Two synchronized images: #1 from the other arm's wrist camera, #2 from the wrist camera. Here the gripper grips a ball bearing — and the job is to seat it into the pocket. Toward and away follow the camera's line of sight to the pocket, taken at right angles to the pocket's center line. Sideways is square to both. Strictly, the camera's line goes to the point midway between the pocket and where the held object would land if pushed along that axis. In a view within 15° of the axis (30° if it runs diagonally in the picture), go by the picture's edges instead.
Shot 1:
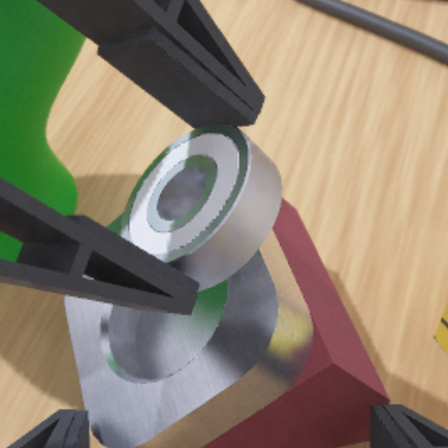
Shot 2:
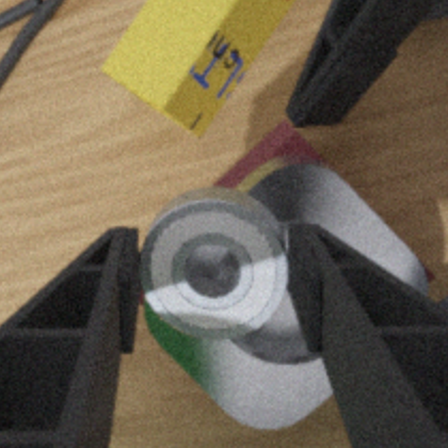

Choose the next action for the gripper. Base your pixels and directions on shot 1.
Tilt the ball bearing's rear end 3° toward the bottom of the picture and 4° nearer to the camera, pivoting on its leading end. Move the ball bearing 17.0 mm toward the bottom of the picture and 4.0 mm further from the camera. Then push it straight in.
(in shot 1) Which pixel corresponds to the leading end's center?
[213, 221]
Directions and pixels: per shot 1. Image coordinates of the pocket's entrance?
[160, 303]
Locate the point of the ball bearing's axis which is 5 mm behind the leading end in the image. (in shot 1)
[195, 205]
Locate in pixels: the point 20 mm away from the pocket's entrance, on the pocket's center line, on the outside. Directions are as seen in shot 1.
[81, 256]
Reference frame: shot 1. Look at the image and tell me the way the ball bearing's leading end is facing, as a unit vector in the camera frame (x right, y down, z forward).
[0.67, 0.44, 0.60]
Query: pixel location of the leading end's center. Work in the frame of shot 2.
[214, 254]
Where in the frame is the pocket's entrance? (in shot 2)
[287, 294]
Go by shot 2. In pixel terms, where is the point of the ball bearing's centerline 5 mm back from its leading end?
[213, 264]
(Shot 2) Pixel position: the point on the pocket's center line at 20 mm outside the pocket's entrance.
[302, 336]
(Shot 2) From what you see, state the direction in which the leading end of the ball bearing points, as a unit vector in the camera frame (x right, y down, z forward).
[0.16, -0.23, 0.96]
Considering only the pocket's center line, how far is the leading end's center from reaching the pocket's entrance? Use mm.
3.7 mm
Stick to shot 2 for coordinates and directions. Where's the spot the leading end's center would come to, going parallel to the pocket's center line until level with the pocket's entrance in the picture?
[214, 248]
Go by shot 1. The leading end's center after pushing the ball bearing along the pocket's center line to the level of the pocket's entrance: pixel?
[226, 230]
